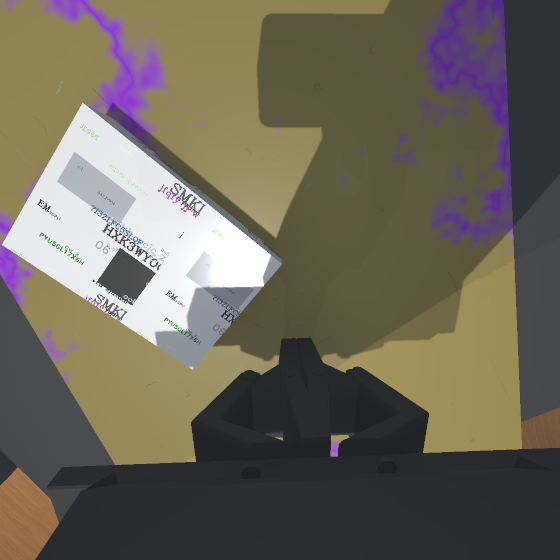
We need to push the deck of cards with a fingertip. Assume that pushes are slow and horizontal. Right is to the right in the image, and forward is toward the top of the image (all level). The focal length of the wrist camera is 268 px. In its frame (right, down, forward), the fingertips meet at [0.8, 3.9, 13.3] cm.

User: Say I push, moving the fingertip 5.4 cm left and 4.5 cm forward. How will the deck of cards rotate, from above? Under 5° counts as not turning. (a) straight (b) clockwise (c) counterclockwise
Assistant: a

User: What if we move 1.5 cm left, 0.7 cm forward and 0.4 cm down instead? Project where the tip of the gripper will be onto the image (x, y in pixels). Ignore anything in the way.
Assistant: [266, 342]

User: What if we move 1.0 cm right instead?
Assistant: [316, 358]

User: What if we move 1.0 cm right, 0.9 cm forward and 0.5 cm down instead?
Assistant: [314, 336]

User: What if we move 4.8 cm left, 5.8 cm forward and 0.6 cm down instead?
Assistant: [191, 240]

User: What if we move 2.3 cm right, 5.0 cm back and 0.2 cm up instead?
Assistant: [337, 441]
